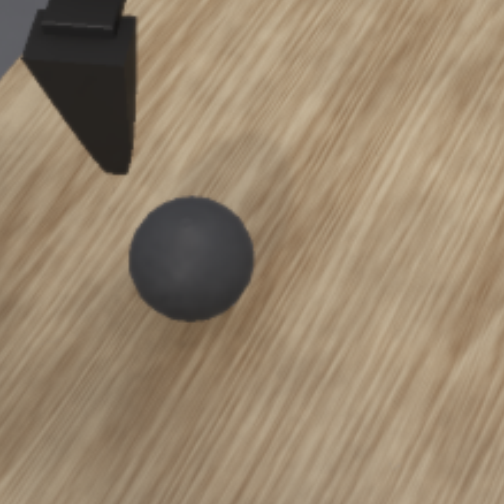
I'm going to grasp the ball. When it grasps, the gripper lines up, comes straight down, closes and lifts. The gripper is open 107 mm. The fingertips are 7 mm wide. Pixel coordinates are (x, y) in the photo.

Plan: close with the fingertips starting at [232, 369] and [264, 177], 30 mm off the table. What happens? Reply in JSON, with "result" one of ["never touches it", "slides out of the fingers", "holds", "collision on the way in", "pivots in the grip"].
{"result": "slides out of the fingers"}
